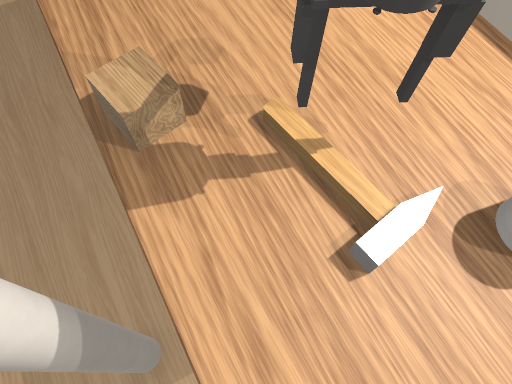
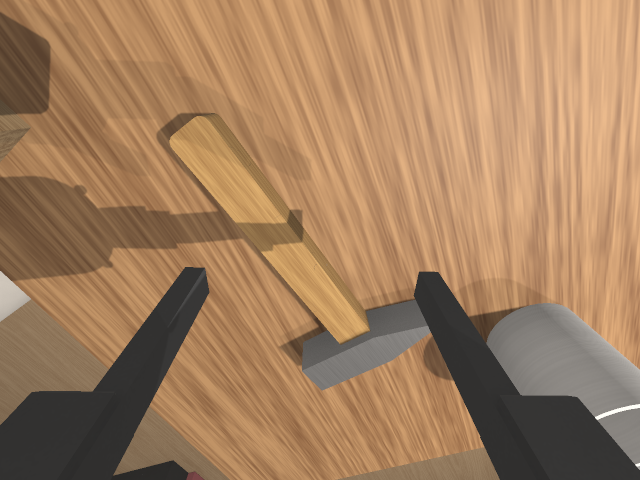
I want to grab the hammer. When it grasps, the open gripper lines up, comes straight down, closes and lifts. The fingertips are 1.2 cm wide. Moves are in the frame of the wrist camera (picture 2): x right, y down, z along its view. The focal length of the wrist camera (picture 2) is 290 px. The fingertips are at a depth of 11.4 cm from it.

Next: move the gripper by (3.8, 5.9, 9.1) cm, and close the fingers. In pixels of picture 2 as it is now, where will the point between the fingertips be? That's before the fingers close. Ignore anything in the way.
(369, 346)

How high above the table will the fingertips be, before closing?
2.3 cm

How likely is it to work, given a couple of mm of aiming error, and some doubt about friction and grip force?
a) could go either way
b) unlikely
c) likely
c

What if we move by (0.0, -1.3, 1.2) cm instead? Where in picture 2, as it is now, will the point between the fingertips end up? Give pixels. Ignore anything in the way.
(313, 248)

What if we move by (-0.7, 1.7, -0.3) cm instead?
(293, 326)

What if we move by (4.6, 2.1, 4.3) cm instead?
(400, 308)

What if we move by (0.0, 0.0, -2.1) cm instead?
(311, 290)

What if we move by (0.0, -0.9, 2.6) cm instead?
(314, 254)

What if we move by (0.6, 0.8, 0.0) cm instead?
(327, 301)

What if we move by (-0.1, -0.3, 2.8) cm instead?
(311, 268)

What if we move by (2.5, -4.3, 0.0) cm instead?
(377, 172)
